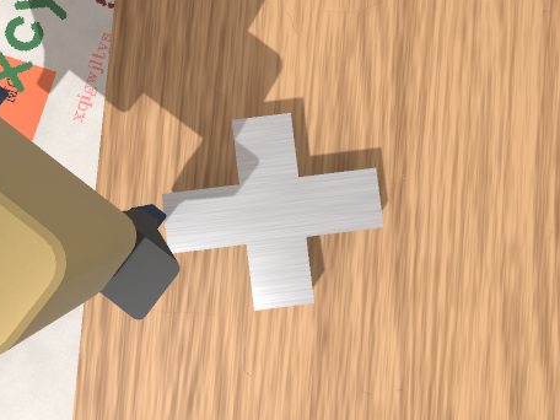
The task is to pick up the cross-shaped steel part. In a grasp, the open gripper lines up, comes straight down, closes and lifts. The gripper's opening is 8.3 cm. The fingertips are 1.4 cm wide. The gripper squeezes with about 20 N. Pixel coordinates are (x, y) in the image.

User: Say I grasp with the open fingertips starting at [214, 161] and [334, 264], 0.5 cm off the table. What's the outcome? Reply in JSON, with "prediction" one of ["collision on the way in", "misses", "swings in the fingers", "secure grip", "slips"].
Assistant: {"prediction": "secure grip"}
